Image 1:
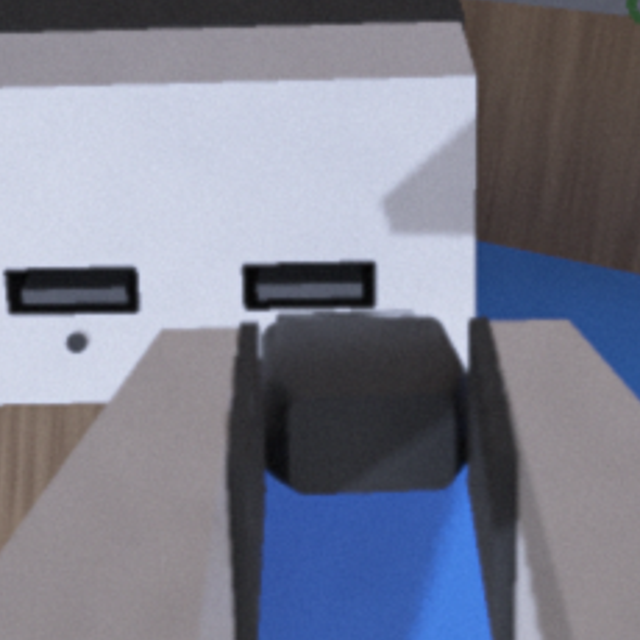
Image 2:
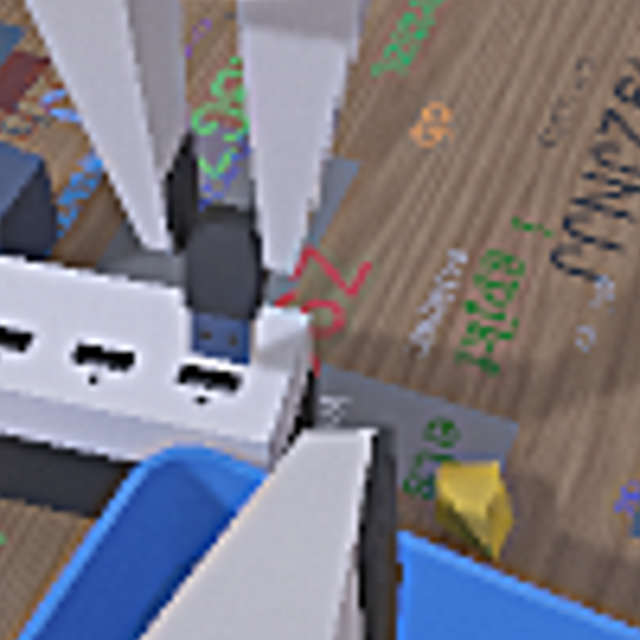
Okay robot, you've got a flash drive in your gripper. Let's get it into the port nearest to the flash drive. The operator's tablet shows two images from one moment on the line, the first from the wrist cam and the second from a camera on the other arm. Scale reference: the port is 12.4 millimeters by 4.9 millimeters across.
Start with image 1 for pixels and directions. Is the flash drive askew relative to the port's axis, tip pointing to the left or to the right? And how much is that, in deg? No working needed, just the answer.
Left, 2 deg
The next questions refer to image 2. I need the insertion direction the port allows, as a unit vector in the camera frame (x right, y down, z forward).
[-0.06, 0.64, 0.76]
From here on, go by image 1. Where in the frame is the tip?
(345, 336)
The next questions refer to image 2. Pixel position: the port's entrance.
(209, 378)
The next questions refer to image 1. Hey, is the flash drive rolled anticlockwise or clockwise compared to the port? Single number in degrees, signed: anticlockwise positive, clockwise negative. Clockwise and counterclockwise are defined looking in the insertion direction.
0
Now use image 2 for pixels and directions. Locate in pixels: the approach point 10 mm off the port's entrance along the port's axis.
(204, 347)
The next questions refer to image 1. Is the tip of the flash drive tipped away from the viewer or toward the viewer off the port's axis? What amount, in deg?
Away, 15 deg
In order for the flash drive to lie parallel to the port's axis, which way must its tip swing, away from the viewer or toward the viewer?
Toward
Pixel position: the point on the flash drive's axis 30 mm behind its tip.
(370, 438)
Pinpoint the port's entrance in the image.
(309, 285)
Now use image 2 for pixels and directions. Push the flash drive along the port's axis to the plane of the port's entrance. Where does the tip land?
(224, 382)
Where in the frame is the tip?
(220, 353)
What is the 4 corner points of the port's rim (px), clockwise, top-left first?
(182, 362), (243, 374), (236, 395), (174, 383)
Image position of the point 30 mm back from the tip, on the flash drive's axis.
(228, 222)
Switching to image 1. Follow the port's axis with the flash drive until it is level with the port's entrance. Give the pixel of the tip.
(344, 287)
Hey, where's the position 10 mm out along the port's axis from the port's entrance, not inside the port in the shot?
(309, 337)
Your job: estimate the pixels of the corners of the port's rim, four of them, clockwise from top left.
(240, 263), (377, 260), (377, 308), (243, 311)
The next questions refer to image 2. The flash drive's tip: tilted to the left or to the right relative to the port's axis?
Left
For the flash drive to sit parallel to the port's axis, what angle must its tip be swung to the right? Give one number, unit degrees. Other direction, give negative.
+8
